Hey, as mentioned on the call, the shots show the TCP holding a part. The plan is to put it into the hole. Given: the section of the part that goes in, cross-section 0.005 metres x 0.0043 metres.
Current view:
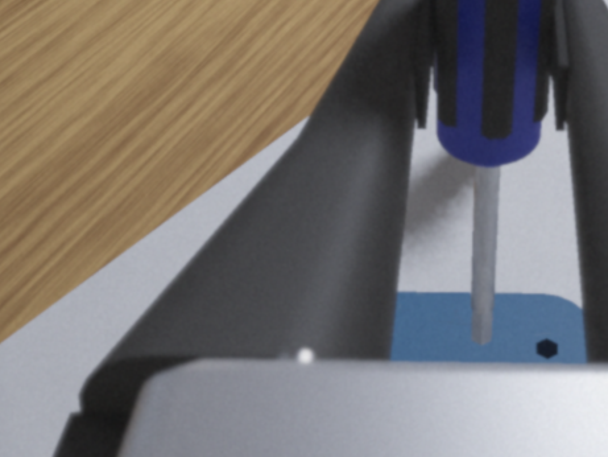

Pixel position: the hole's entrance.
(547, 348)

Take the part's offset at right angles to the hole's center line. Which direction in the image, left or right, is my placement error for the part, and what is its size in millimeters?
Left, 14.4 mm

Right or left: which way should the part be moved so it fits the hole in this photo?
right

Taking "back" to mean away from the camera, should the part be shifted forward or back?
back

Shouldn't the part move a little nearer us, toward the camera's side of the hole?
No

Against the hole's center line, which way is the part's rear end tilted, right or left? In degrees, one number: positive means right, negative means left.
1

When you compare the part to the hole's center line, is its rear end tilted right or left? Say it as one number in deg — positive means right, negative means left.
1

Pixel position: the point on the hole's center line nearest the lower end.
(548, 323)

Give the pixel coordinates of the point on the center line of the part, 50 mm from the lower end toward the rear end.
(487, 159)

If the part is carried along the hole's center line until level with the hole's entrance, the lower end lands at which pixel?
(481, 362)

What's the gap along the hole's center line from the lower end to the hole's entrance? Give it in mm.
8.5 mm

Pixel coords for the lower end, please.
(481, 336)

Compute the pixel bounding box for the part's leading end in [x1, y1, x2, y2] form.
[471, 327, 491, 345]

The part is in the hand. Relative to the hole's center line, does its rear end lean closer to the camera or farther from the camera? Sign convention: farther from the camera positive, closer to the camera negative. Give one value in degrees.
1

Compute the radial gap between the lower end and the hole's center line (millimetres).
15.0 mm

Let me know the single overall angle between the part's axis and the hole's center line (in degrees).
1°
